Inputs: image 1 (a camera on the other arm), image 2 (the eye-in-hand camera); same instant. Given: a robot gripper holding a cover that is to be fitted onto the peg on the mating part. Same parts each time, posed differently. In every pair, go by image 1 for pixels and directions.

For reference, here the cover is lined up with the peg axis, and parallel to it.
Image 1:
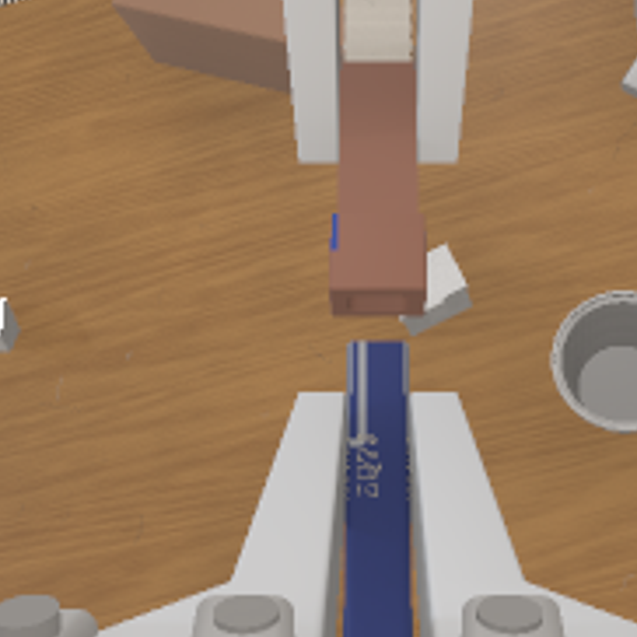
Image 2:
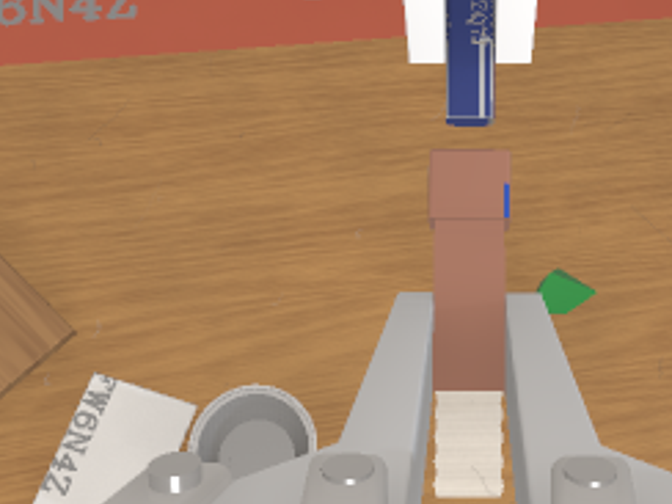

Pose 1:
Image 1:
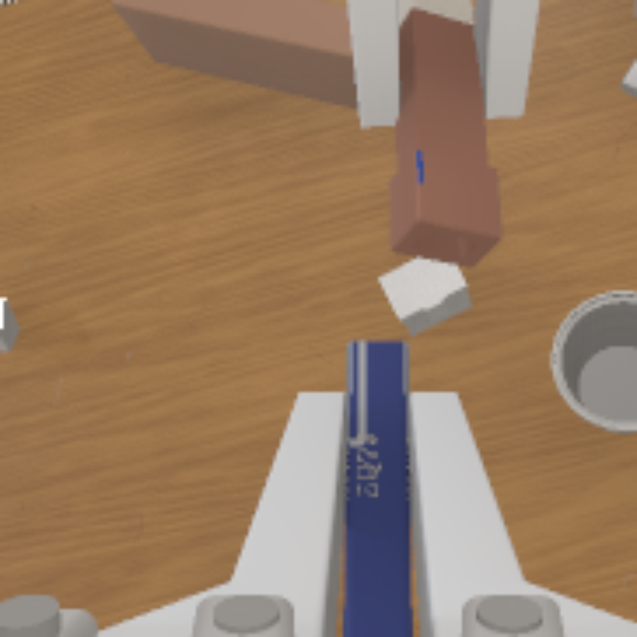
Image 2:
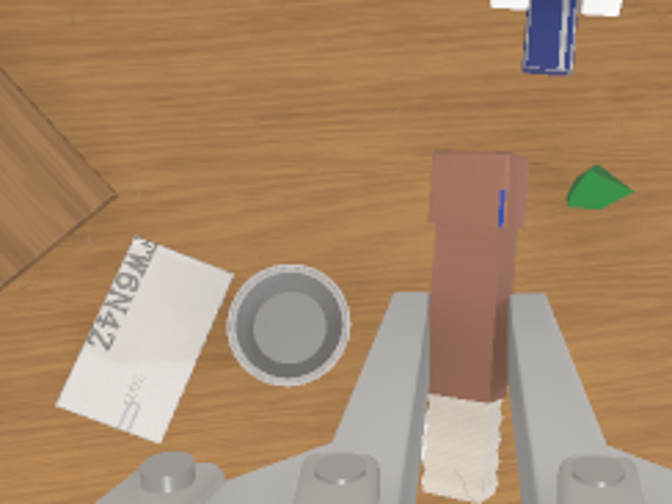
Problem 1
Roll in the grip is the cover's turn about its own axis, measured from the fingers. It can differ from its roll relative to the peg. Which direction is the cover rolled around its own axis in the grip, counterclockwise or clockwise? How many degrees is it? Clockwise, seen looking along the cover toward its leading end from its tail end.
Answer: counterclockwise, 24°
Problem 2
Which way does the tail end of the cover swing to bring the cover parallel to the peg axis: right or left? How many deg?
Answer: right, 1°
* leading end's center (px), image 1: (446, 245)
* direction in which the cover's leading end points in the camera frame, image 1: [0.02, 0.89, -0.45]

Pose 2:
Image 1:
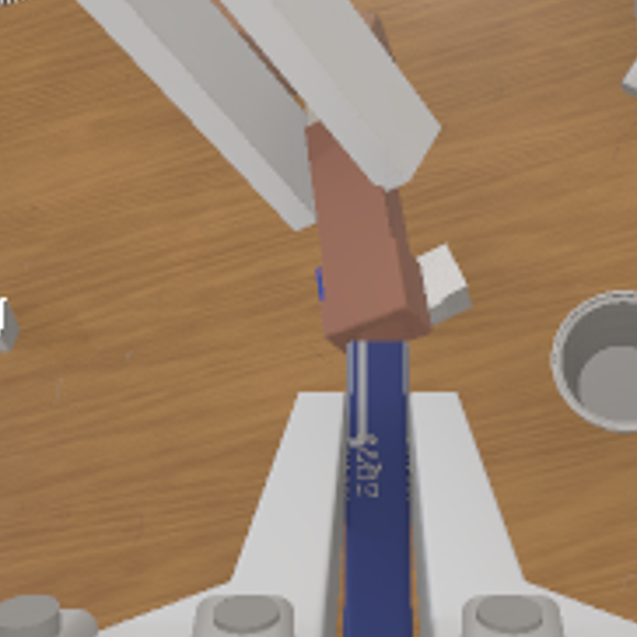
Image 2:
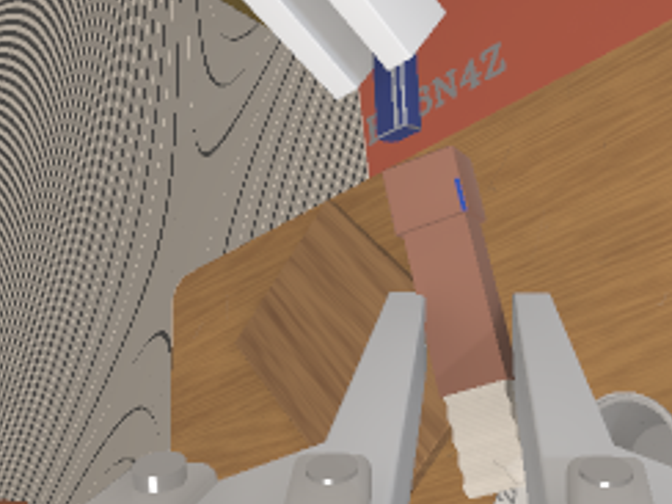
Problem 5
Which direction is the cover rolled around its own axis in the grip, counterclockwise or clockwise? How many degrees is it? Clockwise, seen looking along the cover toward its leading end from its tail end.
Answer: counterclockwise, 21°
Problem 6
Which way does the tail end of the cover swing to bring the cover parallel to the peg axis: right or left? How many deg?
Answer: right, 8°
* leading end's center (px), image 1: (379, 335)
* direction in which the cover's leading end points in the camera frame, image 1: [0.14, 0.86, -0.50]

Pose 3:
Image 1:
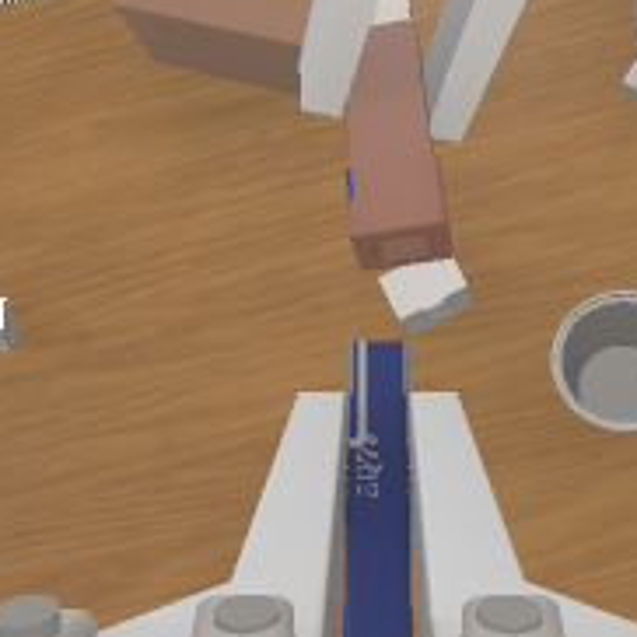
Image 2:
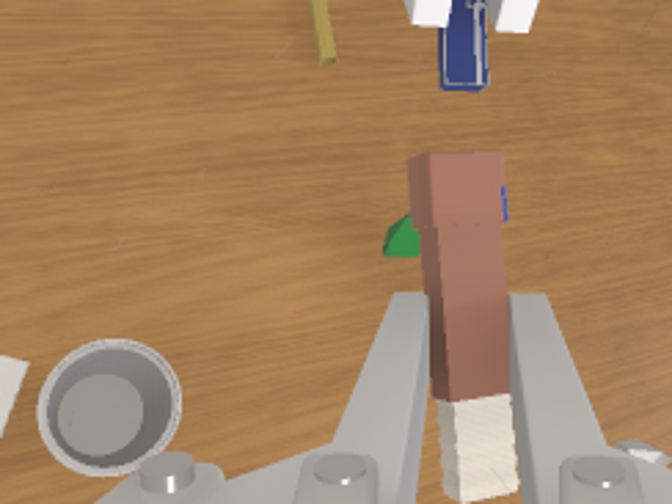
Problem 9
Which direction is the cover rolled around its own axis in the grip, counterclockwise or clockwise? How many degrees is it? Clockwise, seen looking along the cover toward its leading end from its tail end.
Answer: clockwise, 27°
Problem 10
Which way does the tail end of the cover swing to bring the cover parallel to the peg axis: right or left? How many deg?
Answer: right, 4°
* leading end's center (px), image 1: (403, 248)
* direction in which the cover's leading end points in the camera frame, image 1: [0.07, 0.86, -0.50]

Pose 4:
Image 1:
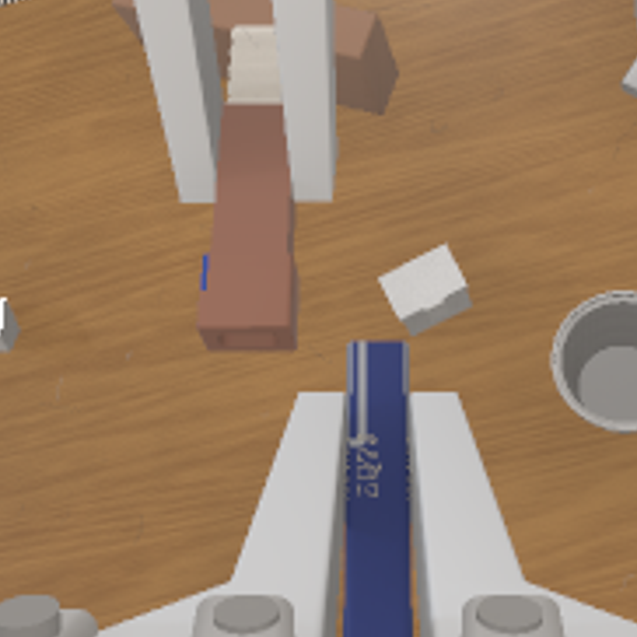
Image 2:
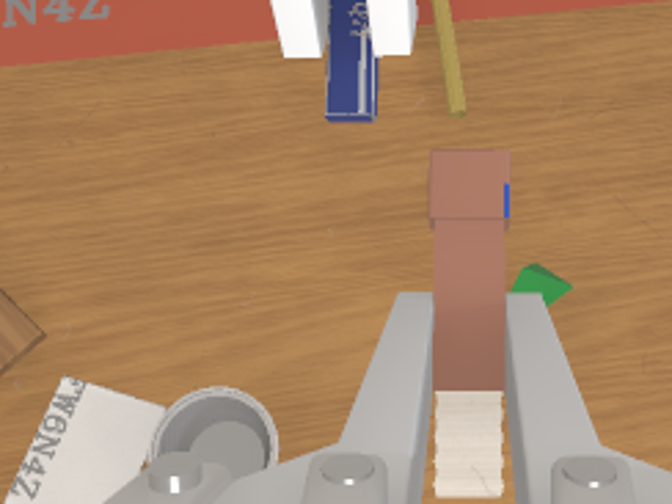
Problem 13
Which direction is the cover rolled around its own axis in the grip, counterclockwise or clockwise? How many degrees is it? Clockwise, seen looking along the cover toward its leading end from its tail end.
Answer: 0°
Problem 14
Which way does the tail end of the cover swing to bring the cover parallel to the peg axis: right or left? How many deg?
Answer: 0°
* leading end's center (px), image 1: (247, 340)
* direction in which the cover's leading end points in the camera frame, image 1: [-0.01, 0.91, -0.41]

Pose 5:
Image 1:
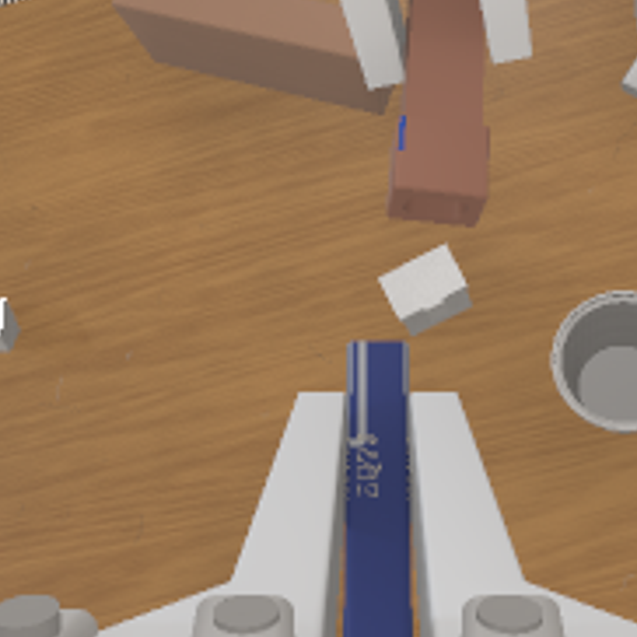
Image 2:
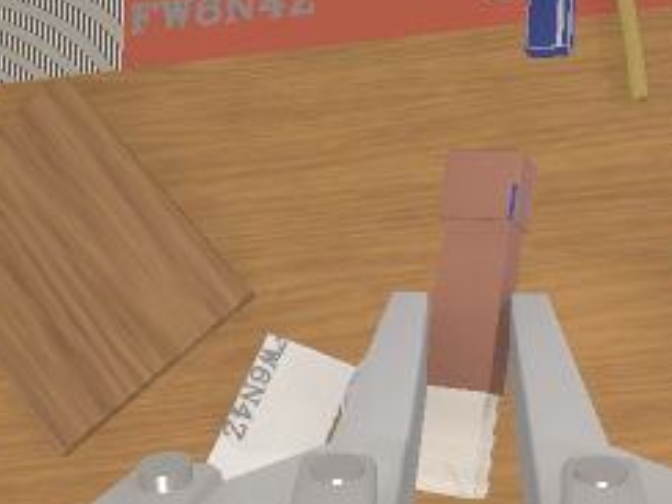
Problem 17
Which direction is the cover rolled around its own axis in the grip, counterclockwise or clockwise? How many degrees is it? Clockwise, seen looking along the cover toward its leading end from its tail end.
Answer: counterclockwise, 20°
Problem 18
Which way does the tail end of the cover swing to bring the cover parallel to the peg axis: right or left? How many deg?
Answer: left, 4°
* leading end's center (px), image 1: (435, 208)
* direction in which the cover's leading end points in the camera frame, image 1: [-0.07, 0.91, -0.40]
